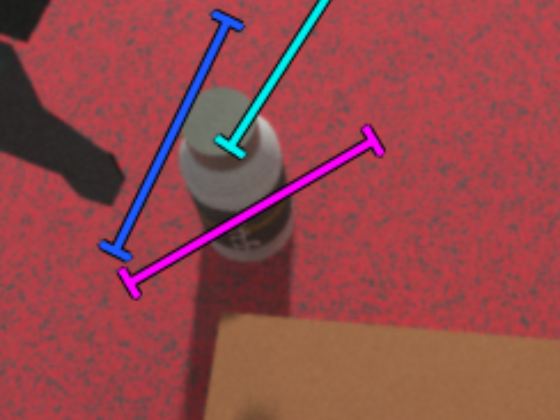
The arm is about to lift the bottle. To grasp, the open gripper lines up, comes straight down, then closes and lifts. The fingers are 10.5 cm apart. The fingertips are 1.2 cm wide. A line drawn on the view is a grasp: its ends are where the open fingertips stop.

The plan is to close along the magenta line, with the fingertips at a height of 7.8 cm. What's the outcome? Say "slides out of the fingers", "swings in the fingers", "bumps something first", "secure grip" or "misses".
misses
